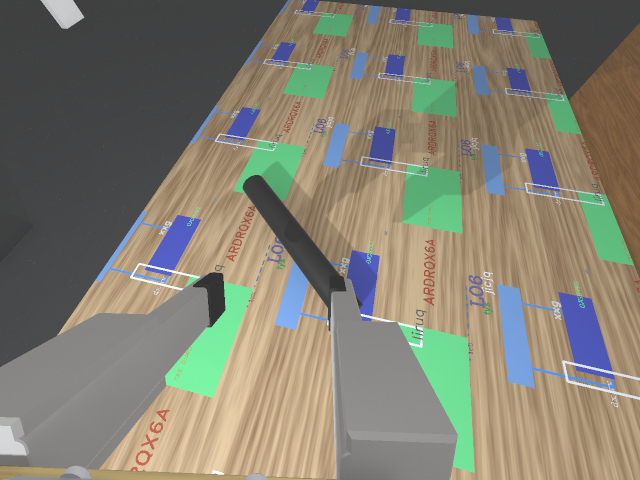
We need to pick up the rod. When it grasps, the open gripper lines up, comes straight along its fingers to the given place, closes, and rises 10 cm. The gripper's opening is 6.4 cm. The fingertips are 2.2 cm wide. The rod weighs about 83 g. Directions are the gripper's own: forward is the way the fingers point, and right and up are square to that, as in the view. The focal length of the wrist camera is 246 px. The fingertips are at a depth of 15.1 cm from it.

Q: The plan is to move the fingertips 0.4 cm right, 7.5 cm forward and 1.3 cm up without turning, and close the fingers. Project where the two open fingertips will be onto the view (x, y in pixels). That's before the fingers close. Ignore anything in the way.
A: [261, 245] and [331, 246]

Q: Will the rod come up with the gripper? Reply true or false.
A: false

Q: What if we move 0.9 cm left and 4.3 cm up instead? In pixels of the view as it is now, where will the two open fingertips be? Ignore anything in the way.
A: [205, 221] and [315, 224]

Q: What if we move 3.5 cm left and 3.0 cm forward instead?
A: [193, 274] and [280, 276]

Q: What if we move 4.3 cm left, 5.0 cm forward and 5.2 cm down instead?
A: [201, 323] and [275, 325]

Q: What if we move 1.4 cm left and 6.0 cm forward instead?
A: [236, 262] and [310, 264]
